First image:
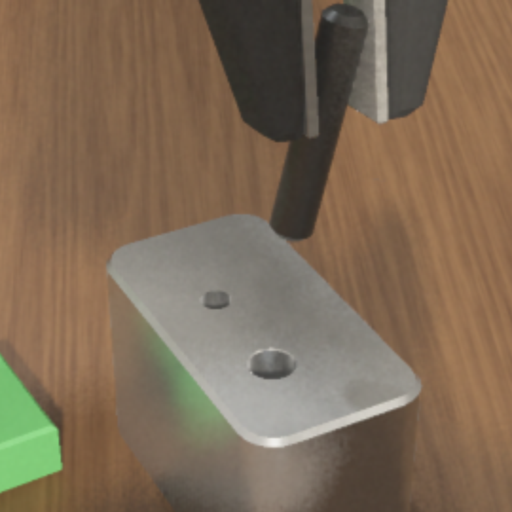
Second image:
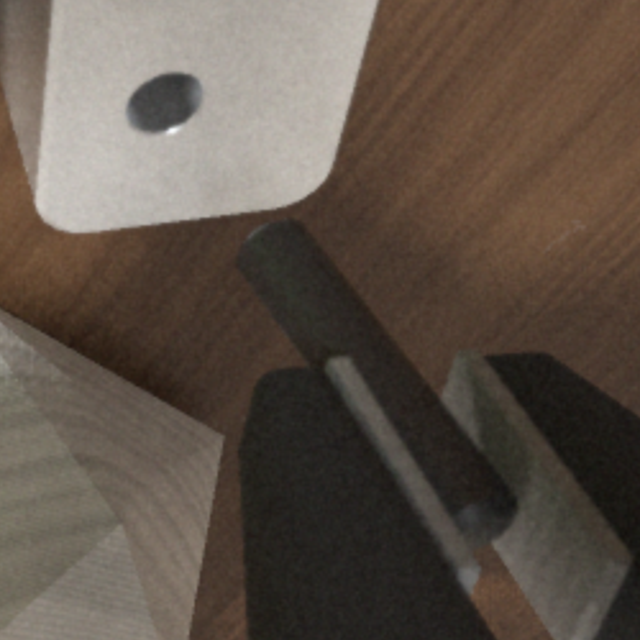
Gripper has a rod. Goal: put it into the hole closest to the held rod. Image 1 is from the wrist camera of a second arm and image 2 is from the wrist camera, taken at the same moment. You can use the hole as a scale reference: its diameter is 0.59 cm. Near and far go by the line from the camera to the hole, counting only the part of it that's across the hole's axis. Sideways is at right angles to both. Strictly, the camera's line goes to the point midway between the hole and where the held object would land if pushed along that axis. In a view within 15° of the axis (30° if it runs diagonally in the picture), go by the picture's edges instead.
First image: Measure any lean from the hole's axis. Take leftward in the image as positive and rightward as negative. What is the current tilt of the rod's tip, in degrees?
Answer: 12°
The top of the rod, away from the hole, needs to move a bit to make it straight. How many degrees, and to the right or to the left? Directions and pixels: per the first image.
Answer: 12° to the left
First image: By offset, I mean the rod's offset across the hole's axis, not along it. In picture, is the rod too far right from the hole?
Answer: Yes
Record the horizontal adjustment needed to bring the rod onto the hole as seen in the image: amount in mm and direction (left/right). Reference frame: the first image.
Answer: 1.9 mm left
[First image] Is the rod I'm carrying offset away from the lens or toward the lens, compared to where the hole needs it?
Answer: It's offset away from the lens.
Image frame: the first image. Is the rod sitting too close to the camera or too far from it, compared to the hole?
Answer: Too far
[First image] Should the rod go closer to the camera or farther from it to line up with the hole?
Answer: Closer
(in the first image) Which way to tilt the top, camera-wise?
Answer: Toward the camera.
